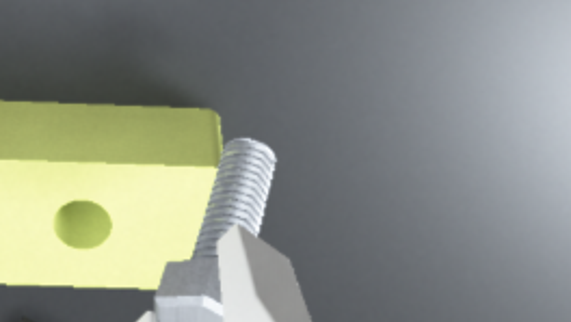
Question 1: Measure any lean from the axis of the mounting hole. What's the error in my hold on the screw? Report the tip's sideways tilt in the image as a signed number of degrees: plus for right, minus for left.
15°
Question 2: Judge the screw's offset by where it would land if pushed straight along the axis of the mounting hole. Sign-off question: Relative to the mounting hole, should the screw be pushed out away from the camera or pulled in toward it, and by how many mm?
Out away from the camera, 17 mm
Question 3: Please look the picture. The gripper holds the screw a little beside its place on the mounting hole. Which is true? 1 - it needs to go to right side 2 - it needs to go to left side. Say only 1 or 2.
2
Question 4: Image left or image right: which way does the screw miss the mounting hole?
Image right
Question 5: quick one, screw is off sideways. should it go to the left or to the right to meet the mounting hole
to the left
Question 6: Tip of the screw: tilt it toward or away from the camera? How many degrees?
Away, 23°
